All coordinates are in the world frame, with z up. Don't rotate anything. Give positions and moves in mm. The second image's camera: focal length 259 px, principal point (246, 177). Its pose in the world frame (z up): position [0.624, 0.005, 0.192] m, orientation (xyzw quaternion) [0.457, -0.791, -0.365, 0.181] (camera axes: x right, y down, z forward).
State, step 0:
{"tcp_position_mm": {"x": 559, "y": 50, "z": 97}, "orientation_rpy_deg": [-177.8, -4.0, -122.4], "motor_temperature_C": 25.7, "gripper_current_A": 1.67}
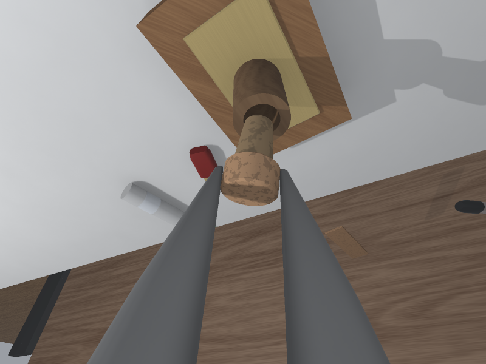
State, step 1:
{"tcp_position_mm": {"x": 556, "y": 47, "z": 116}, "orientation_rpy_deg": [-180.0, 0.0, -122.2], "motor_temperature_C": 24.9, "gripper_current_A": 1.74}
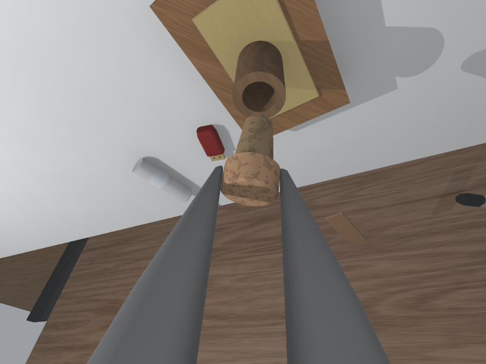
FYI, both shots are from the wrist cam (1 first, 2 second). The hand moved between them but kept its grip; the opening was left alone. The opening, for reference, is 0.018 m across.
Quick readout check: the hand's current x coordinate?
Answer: 556
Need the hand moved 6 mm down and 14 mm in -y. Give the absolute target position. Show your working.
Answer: Now at {"x": 556, "y": 47, "z": 116}
Move by {"x": 0, "y": -14, "z": -6}
x: 556 + 0 = 556
y: 47 - 14 = 33
z: 116 - 6 = 110
Answer: {"x": 556, "y": 33, "z": 110}
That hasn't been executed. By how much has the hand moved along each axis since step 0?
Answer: {"x": -3, "y": -3, "z": 19}
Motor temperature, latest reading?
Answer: 24.9 C
